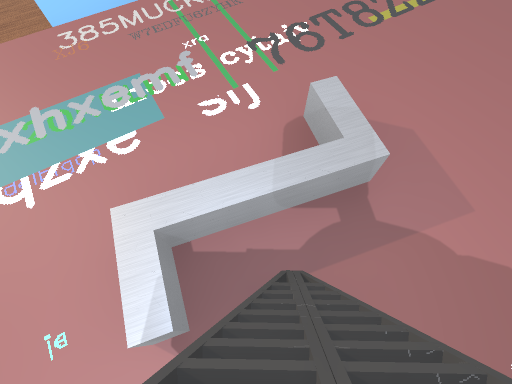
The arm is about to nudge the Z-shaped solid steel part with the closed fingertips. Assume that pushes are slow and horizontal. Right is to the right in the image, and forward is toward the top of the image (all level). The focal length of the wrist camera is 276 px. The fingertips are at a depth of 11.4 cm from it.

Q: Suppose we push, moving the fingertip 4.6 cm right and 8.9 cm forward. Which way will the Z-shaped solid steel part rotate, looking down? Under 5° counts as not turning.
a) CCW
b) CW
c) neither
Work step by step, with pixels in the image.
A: The push goes from (291, 290) to (364, 120).
In the image, it goes mostly up.
The center of mass is at (256, 193).
The push's line passes right of the center of mass.
Pushing up, right of the center of mass, turns it counterclockwise.
Answer: a

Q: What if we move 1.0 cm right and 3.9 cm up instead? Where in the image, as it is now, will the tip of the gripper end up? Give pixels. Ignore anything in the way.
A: (341, 273)

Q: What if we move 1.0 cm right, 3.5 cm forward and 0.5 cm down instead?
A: (306, 215)
